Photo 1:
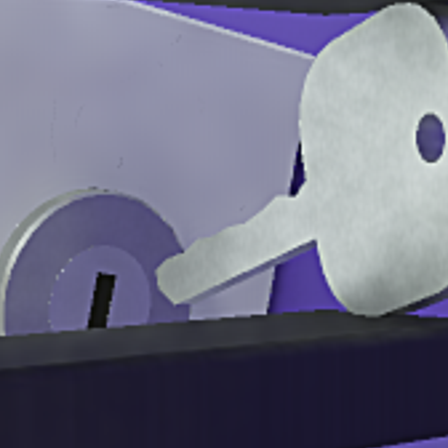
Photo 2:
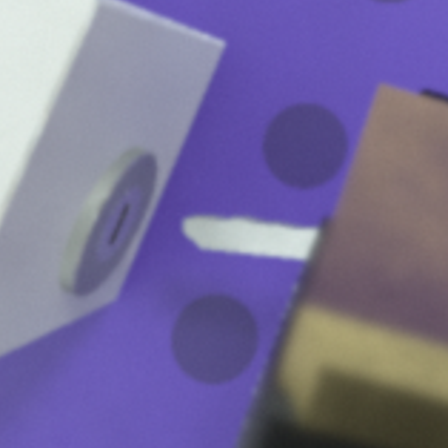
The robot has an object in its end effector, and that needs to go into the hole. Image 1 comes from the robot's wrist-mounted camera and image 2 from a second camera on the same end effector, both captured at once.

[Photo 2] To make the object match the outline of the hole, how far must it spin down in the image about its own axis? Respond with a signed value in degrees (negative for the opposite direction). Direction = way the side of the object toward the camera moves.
-11

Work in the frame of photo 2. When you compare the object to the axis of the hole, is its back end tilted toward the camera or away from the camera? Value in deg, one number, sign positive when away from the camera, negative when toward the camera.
-16

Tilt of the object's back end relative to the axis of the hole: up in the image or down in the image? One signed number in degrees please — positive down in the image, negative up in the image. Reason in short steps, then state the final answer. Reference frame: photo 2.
Tip at [188, 224]
20 mm back along its center line: [306, 235]
If it were straight, that would be at [304, 271]
The difference has a component of 33.0 px up in the image
At about 6.74 px/mm, that's 33.0 / 6.74 = 4.9 mm
Its back end leans asin(4.9 / 20) = 14° that way, so its tip points down in the image
So: -14
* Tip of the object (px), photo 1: [166, 279]
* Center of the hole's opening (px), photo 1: [100, 305]
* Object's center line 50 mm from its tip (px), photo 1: [445, 138]
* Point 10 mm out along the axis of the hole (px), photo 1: [157, 316]
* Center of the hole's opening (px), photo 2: [119, 224]
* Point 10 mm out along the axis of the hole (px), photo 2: [177, 247]
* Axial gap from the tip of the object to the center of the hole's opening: 10.0 mm
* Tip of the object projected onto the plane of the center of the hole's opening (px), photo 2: [130, 200]
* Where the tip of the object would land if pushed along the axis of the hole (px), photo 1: [110, 269]

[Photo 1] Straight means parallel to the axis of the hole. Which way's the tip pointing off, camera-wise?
Away from the camera.

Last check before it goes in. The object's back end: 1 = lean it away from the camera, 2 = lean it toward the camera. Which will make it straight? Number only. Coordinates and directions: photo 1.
1
